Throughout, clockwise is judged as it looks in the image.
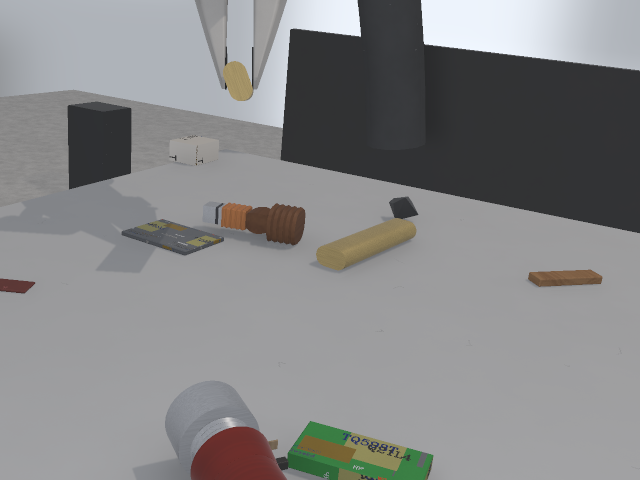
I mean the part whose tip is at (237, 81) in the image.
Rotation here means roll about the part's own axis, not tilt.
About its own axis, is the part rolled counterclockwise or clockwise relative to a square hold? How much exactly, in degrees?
Counterclockwise, 20°

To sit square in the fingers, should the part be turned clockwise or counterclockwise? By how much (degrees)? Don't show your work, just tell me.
Clockwise, 20°

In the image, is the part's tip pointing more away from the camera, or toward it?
Toward
